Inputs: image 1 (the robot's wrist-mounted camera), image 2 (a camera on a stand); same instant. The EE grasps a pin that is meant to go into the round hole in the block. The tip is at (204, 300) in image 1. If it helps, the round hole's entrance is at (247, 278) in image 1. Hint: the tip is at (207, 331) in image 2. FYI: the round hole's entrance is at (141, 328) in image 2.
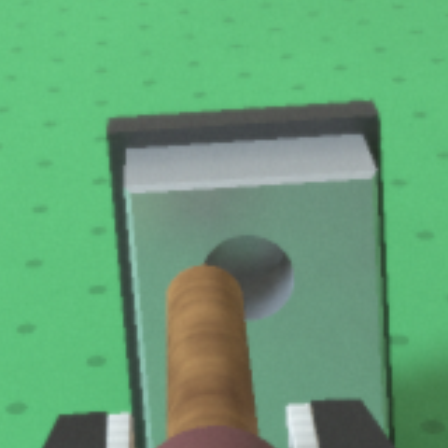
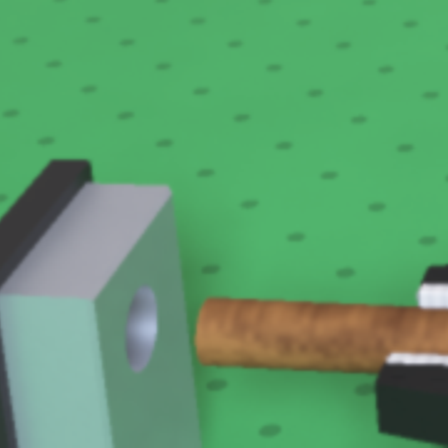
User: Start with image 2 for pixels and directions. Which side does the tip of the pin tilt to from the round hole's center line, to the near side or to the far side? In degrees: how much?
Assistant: 0°
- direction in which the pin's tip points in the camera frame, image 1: [0.06, -0.22, 0.97]
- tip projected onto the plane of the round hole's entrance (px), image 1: (200, 255)
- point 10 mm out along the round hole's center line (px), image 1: (254, 327)
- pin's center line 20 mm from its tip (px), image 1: (211, 419)

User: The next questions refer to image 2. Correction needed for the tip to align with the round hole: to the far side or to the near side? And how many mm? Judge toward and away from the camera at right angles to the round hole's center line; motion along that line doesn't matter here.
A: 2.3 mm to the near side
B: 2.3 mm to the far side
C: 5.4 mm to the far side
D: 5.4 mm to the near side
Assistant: C

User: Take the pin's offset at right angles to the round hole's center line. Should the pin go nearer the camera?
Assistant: No
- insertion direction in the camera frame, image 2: [-0.99, -0.02, 0.13]
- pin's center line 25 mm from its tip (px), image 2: (431, 342)
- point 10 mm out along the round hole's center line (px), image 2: (227, 332)
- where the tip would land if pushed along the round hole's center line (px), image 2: (124, 327)
